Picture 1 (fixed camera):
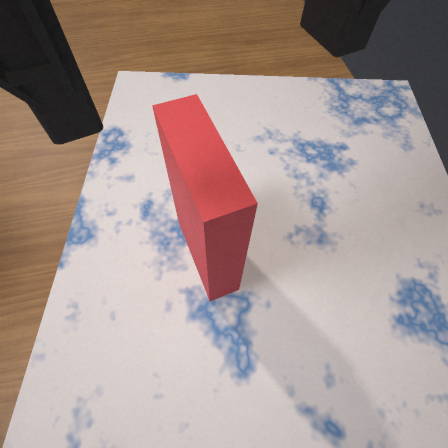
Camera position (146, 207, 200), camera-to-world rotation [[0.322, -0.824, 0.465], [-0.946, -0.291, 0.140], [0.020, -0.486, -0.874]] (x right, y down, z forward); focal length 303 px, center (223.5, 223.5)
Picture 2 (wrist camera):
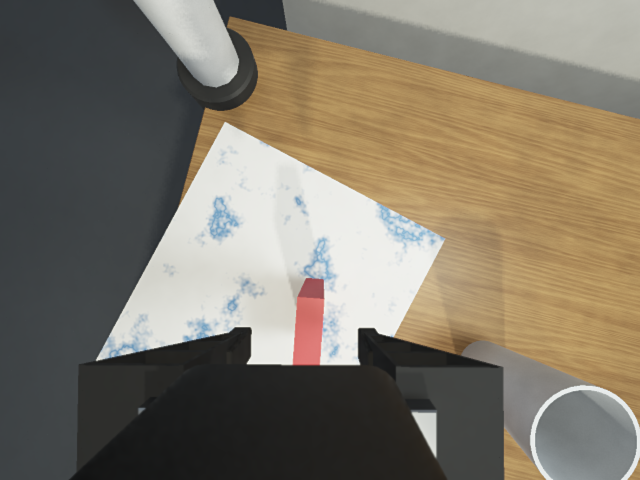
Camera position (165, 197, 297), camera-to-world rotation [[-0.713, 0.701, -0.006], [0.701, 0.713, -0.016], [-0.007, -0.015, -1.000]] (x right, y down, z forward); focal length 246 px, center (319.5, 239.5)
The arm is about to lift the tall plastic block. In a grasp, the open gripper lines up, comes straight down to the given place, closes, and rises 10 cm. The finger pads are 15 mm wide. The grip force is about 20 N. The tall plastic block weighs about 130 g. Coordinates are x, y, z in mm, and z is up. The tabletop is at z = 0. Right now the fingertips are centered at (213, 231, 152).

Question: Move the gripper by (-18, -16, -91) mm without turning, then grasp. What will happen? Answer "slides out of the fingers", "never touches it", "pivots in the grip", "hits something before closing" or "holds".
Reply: holds

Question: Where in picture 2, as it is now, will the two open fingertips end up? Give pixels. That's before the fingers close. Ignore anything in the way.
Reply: (280, 279) and (345, 279)

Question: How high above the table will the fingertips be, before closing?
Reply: 61 mm
